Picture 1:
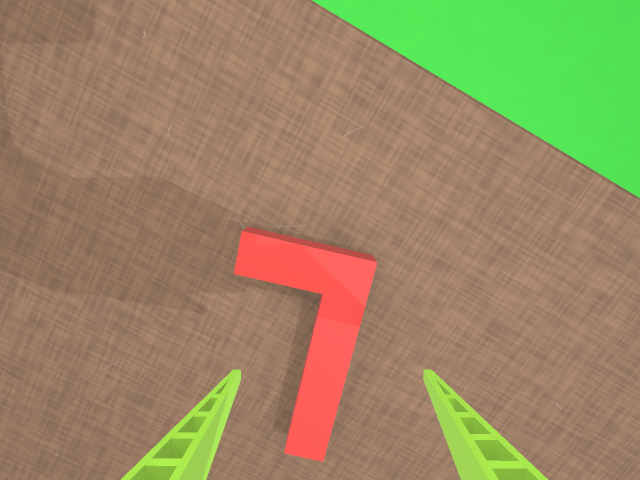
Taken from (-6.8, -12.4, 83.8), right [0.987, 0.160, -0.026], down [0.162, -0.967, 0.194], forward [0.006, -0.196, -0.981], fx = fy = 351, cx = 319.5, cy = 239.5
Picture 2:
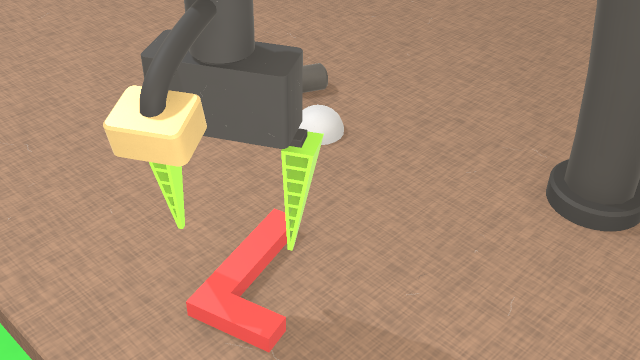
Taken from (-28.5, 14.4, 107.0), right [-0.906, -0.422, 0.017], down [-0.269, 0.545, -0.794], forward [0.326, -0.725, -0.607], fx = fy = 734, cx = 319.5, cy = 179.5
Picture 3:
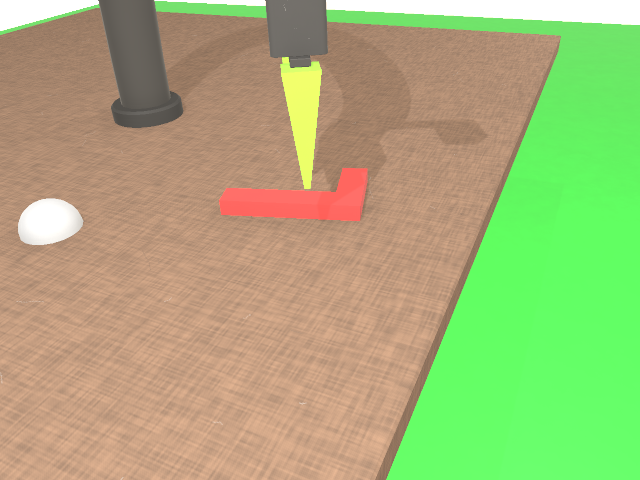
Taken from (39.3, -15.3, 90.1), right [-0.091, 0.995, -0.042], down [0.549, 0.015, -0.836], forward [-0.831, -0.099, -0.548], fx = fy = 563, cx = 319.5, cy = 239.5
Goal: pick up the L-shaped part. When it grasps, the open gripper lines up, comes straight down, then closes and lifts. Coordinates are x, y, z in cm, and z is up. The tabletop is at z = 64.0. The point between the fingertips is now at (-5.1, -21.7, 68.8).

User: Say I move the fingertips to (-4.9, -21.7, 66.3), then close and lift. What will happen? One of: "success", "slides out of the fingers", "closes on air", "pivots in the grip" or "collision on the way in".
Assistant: closes on air
